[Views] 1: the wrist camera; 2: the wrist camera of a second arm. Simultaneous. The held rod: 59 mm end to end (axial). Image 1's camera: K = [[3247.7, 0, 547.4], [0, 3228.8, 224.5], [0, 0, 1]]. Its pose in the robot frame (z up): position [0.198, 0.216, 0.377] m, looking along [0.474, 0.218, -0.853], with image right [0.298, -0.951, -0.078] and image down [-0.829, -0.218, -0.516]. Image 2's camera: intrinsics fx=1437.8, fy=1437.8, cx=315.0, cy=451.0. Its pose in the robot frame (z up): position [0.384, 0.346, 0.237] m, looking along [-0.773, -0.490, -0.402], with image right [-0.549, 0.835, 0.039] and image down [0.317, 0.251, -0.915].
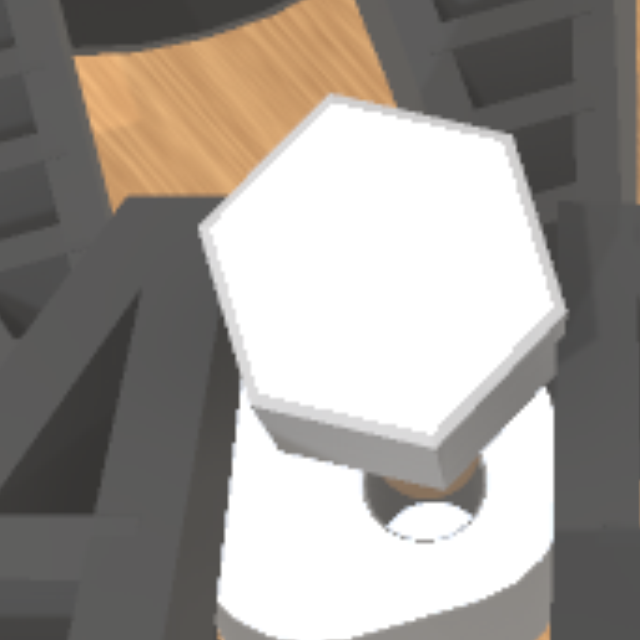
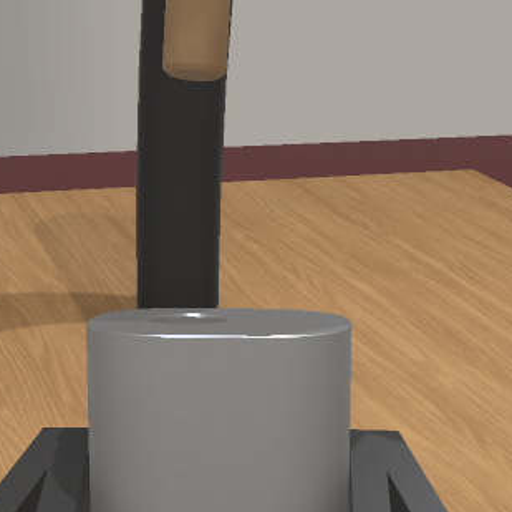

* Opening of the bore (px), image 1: (424, 481)
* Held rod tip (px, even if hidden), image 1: (427, 446)
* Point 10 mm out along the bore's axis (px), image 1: (419, 435)
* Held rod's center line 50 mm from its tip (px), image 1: (390, 304)
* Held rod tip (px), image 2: (194, 75)
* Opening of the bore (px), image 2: (188, 318)
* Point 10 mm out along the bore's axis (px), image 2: (187, 213)
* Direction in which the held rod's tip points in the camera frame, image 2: [-0.06, 1.00, 0.05]
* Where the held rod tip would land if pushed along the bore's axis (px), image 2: (195, 312)
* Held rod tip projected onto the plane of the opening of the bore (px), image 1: (438, 551)

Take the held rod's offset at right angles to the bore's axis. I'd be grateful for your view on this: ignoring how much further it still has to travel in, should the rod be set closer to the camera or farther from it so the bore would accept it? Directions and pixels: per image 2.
closer

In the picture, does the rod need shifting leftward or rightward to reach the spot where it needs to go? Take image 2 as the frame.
It needs shifting leftward.

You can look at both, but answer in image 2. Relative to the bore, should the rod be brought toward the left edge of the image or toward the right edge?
It should be brought toward the left edge.

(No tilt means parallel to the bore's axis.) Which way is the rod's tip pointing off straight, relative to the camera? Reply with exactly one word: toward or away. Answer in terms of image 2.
toward
